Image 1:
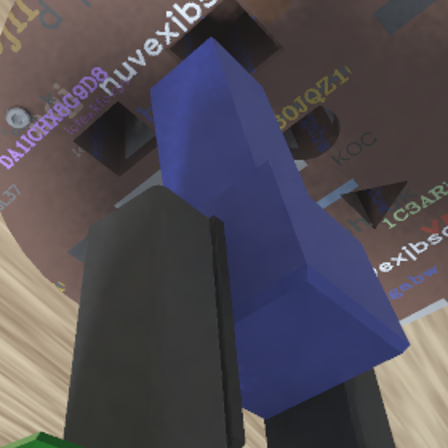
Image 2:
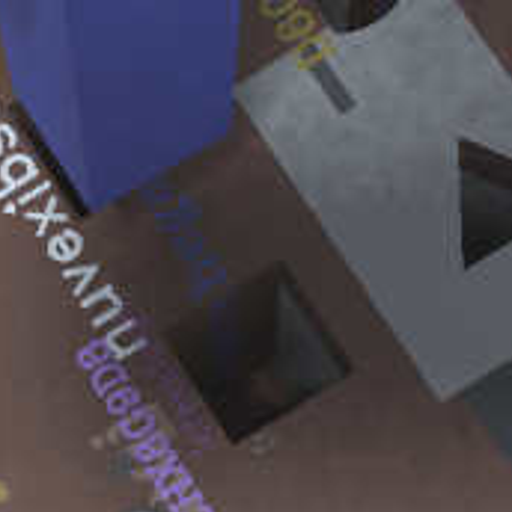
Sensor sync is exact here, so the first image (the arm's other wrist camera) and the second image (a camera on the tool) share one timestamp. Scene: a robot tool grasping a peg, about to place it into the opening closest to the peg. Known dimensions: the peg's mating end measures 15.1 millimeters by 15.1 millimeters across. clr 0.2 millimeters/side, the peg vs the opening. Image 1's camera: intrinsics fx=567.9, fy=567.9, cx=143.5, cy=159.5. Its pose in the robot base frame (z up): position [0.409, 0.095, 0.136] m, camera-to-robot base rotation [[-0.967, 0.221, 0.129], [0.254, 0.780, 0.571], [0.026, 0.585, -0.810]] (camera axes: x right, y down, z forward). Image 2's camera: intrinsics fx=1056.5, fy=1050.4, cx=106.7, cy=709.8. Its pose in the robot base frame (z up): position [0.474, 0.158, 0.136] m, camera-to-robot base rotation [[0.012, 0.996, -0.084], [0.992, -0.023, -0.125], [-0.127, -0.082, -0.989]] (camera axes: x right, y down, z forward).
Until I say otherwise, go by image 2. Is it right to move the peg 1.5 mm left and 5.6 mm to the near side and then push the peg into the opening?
No. That move goes the wrong way. Tilt the peg's rear end 3.9° left, pivoting on its tip. Move the peg 1.5 mm left and 5.6 mm to the far side. Then slide it straight in.
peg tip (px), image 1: (206, 88)
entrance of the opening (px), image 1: (225, 50)
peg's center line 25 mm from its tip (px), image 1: (231, 174)
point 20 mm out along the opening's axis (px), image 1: (242, 101)
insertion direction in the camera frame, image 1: [-0.03, -0.59, 0.81]
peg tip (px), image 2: (120, 110)
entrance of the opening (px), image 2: (105, 118)
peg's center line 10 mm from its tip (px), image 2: (114, 31)
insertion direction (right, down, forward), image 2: [0.13, 0.08, 0.99]
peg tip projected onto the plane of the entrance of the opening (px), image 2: (130, 164)
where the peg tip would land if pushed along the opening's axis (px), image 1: (201, 67)
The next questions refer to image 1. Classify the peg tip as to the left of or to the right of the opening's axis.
left
